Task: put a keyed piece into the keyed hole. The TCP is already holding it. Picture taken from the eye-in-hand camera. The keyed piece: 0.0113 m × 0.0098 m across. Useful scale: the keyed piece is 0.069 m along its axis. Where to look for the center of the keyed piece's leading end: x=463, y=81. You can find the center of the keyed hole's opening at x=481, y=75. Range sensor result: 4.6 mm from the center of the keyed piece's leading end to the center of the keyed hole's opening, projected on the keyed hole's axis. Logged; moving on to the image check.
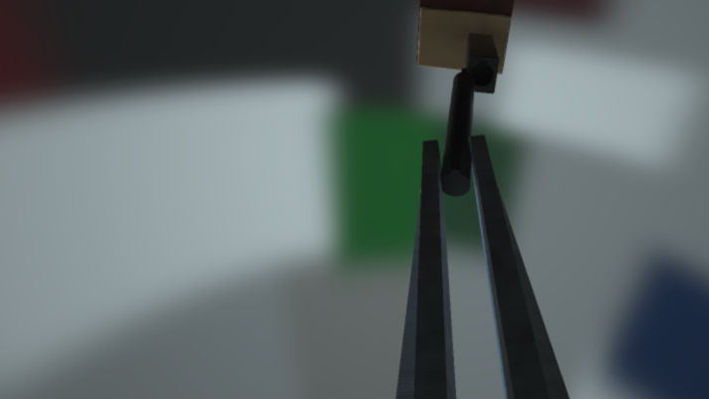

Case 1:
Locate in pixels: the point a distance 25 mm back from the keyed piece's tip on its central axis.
x=461, y=110
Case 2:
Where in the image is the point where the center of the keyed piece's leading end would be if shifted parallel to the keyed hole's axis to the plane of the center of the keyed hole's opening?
x=464, y=78
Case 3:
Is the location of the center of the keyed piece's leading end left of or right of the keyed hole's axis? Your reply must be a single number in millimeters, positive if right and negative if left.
-8.3
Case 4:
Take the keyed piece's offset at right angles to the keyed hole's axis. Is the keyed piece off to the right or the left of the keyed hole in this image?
The left
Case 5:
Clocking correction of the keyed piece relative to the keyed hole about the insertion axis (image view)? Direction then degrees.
CW 4 deg
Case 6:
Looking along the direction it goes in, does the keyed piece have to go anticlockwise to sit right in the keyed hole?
No
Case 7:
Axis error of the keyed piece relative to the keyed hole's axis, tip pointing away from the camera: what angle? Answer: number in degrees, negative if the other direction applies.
-10
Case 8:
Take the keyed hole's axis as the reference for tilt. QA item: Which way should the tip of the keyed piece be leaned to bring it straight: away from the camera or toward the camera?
The tip should be leaned 10° away from the camera.
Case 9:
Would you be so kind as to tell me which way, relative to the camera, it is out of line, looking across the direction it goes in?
Away from the camera
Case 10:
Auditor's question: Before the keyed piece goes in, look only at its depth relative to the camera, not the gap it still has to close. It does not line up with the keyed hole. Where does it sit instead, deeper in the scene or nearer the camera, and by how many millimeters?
Deeper in the scene, 1.1 mm
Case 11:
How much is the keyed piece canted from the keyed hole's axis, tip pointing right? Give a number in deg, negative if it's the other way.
2
